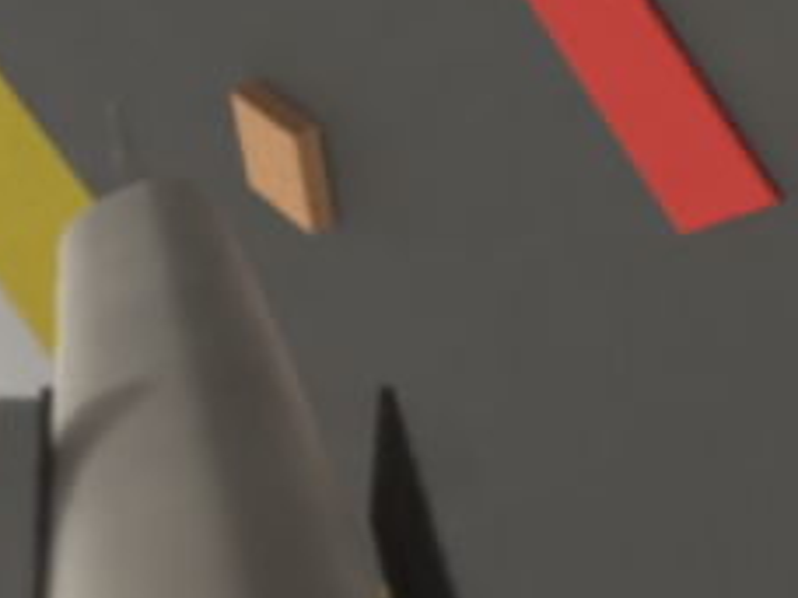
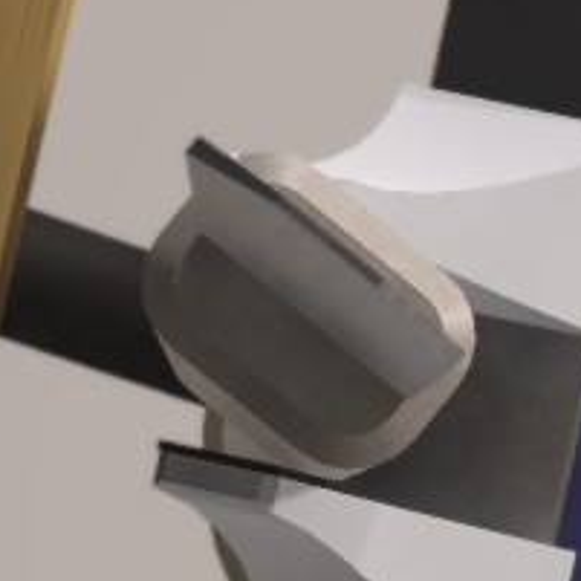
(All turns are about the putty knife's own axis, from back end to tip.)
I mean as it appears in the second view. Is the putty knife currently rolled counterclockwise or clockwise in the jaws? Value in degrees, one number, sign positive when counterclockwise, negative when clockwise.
-26
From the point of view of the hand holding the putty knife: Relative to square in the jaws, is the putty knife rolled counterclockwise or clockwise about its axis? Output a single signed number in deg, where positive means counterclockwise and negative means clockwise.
+26
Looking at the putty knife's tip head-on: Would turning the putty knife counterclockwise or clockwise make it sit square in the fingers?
counterclockwise
